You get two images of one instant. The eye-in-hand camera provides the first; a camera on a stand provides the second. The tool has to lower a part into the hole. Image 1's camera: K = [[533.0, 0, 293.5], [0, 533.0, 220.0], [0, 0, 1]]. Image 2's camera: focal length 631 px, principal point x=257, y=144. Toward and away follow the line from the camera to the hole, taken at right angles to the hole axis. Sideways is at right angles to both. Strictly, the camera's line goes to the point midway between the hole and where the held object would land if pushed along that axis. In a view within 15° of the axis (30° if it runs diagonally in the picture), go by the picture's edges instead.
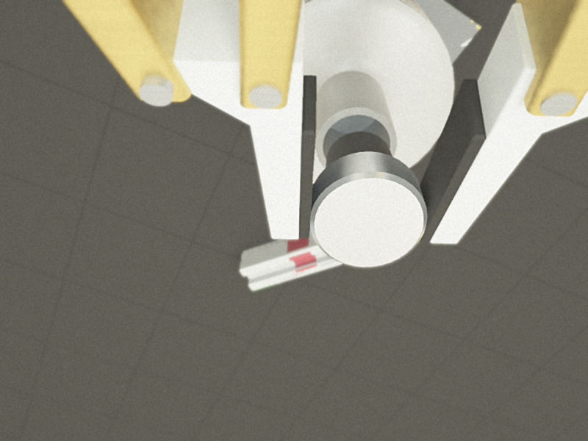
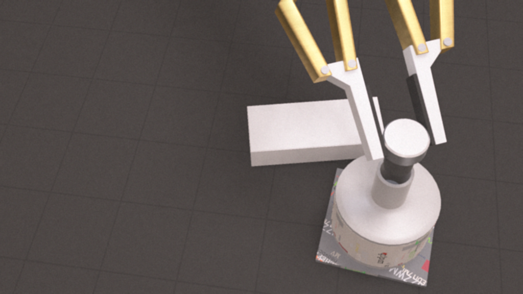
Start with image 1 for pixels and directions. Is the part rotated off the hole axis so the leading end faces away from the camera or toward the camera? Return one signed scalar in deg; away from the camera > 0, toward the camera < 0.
0

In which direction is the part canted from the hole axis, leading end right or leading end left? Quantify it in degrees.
0 deg

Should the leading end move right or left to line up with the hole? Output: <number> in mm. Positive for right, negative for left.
0.0

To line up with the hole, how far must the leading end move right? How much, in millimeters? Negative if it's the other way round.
0.0
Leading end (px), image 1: x=358, y=161
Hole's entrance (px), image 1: x=356, y=146
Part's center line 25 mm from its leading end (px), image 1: x=367, y=216
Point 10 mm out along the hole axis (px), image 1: x=359, y=164
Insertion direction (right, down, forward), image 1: [0.02, -0.57, 0.82]
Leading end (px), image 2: x=398, y=163
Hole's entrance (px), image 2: x=395, y=170
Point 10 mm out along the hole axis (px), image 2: x=398, y=162
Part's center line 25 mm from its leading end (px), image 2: x=405, y=139
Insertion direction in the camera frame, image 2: [0.03, 0.54, 0.84]
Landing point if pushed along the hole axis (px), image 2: x=395, y=170
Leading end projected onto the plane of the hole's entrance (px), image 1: x=356, y=146
